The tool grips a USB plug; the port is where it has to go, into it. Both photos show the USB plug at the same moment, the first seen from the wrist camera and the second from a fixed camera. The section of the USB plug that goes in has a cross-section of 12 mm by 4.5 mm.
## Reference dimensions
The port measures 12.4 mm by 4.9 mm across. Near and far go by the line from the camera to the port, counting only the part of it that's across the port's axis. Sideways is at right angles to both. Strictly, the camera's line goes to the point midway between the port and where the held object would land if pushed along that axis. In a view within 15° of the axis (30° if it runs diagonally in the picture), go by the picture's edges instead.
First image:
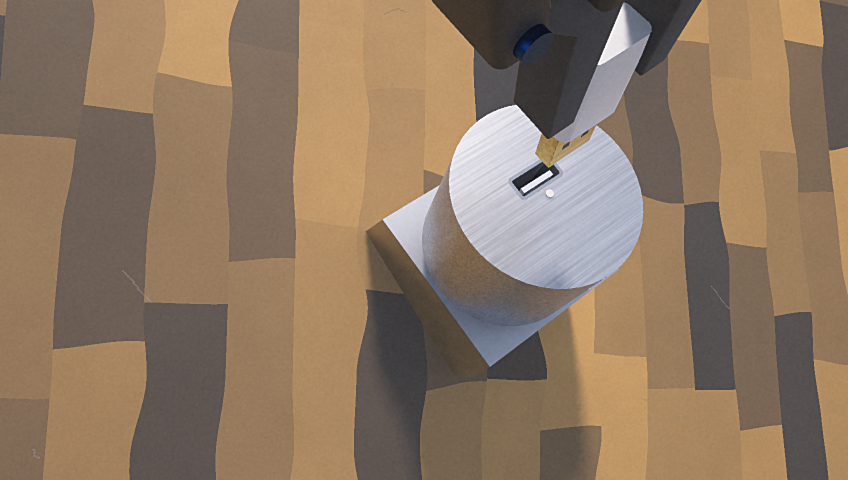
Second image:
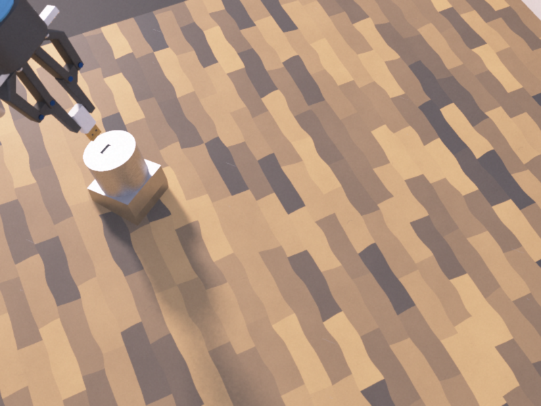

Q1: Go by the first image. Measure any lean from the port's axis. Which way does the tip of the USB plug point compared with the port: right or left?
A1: Right
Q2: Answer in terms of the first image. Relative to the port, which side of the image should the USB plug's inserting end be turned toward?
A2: Left
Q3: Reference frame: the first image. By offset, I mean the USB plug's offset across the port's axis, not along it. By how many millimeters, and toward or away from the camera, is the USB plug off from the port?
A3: 3 mm toward the camera.
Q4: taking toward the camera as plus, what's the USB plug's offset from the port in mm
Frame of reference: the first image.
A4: +3 mm
